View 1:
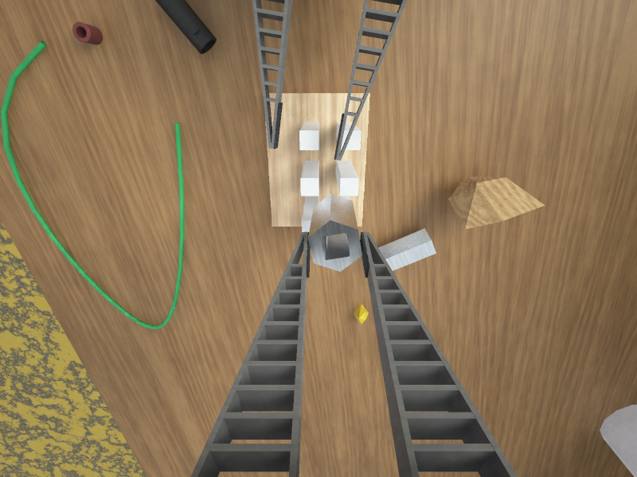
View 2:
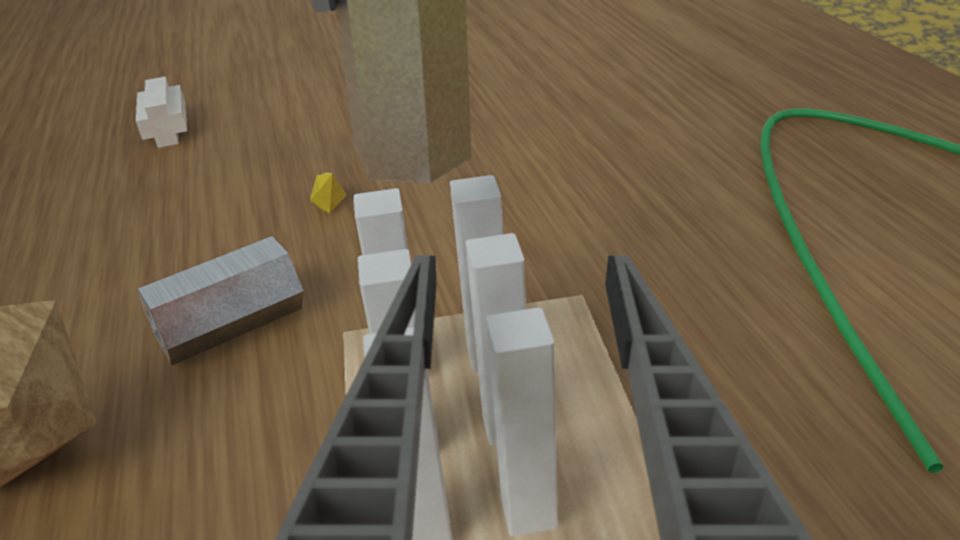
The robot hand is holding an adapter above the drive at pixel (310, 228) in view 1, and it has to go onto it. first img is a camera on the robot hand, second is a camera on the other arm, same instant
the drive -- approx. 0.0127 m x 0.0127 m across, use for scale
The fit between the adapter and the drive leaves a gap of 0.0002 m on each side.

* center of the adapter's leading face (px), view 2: [412, 155]

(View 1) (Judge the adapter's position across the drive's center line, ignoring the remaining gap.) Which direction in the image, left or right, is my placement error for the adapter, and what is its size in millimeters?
Right, 17.0 mm

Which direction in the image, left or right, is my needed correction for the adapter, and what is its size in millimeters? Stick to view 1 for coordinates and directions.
Left, 17.0 mm

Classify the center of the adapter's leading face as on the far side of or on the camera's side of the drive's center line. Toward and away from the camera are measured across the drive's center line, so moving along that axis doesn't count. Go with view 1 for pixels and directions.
camera's side

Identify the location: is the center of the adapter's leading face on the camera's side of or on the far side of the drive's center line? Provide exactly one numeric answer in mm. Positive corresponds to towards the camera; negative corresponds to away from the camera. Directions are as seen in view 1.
18.6
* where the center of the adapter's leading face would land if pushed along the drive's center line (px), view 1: [333, 203]

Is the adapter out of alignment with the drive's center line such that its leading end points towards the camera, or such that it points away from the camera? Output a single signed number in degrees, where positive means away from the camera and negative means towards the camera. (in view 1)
1

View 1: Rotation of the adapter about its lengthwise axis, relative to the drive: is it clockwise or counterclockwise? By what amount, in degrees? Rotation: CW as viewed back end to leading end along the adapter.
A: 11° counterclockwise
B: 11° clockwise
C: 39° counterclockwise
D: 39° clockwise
A
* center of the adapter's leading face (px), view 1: [334, 214]
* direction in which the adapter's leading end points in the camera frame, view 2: [0.03, 0.80, 0.60]
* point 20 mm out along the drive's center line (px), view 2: [469, 123]
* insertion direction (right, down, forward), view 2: [0.07, 0.81, 0.58]
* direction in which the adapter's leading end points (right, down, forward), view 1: [0.04, -0.39, 0.92]
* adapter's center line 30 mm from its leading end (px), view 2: [402, 34]
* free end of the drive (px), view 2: [474, 188]
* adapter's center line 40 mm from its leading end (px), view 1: [335, 239]
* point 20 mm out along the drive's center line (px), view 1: [309, 240]

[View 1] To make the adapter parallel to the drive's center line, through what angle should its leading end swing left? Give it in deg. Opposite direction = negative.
2
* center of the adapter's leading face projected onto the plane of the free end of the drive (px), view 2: [423, 234]
